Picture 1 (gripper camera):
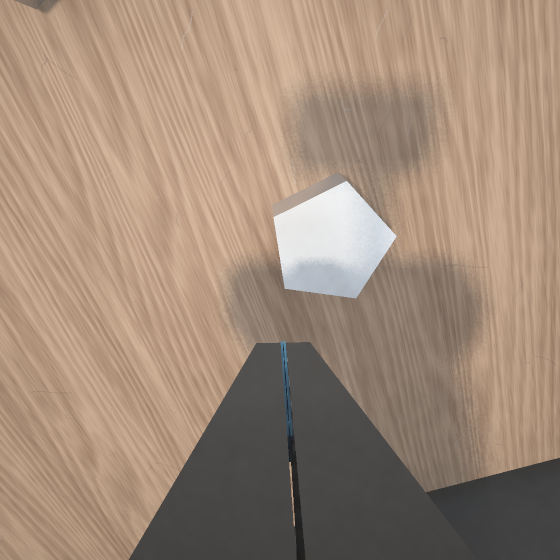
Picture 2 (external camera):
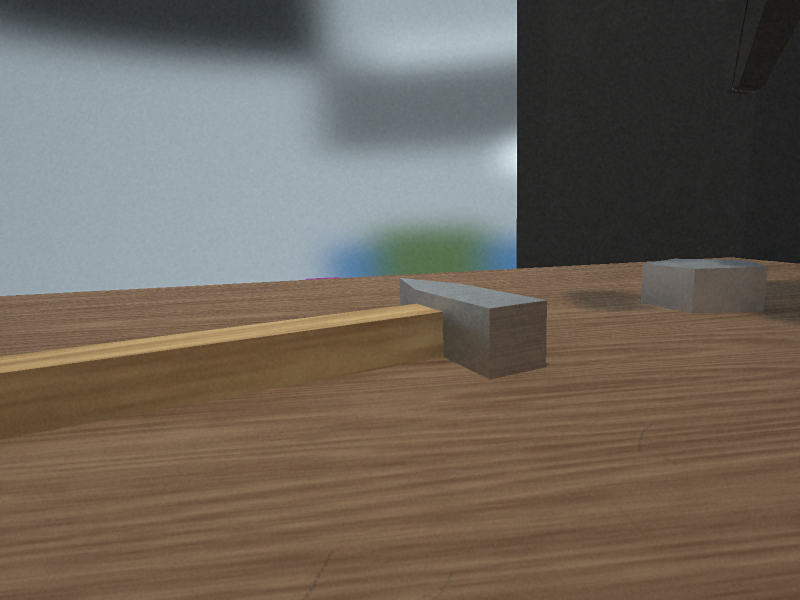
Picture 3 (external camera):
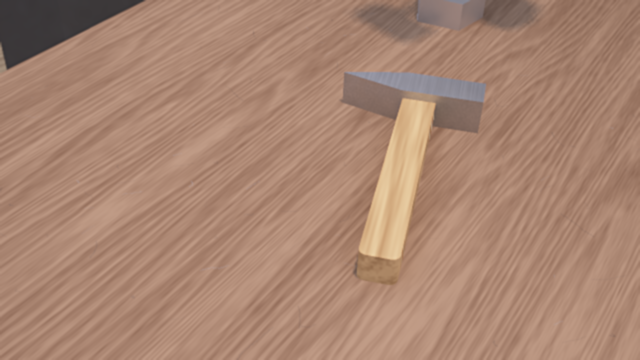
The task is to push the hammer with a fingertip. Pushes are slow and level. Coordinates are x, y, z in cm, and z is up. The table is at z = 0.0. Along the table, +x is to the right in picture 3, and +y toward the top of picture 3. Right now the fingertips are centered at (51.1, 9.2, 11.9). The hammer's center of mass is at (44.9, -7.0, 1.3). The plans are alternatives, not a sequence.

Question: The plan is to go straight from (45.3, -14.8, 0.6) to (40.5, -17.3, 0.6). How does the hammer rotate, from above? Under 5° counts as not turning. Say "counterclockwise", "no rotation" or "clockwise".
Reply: clockwise

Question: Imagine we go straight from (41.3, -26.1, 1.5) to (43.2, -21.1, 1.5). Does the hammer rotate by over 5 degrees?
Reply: No.

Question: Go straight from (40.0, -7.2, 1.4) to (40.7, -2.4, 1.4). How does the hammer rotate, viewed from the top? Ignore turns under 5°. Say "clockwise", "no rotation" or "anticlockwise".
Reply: clockwise

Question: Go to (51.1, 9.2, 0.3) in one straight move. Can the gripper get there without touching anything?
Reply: No

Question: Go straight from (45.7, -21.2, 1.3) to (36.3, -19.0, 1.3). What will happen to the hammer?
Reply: It slides, and turns clockwise by about 30° (seen from above).

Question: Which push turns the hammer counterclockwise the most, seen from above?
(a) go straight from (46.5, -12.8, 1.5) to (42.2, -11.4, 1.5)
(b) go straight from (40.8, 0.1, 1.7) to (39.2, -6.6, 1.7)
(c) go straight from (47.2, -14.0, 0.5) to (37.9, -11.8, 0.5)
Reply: (b)

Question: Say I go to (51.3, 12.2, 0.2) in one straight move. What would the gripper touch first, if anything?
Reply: The pentagonal solid steel block

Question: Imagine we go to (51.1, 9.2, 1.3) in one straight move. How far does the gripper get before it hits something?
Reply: About 9.2 cm

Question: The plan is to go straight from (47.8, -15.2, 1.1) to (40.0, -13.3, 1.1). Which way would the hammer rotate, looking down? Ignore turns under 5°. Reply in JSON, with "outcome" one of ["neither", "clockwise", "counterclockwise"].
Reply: {"outcome": "clockwise"}
